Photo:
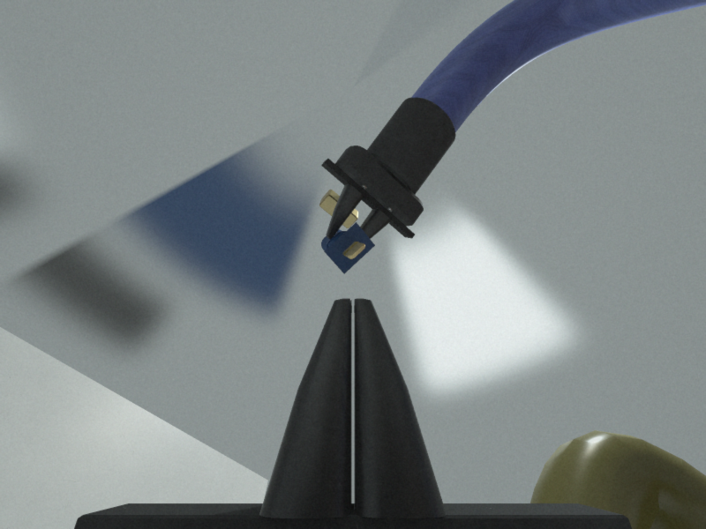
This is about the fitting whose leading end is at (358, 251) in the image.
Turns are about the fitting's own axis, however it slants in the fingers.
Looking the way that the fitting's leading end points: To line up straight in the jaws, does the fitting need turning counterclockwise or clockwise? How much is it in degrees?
clockwise, 11°
